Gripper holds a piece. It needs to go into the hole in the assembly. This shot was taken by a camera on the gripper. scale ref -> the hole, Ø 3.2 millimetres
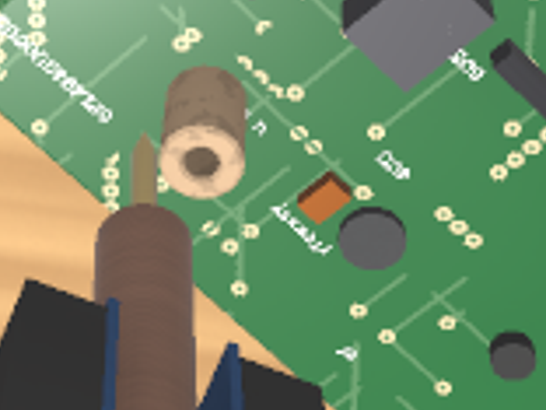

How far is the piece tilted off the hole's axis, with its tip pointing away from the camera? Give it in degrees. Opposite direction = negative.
-1

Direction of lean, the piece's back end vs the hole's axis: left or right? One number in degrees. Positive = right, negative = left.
4

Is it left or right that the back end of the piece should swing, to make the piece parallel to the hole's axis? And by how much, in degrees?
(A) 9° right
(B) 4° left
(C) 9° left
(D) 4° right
B

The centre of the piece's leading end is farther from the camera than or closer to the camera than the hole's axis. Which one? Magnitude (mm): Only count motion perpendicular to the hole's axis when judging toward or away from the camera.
2.6 mm closer
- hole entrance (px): [201, 164]
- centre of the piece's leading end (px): [144, 133]
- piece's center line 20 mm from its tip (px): [143, 280]
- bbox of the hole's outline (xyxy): [183, 149, 219, 180]
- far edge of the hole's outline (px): [199, 180]
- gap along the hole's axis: 0.2 mm
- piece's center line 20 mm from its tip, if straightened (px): [126, 274]
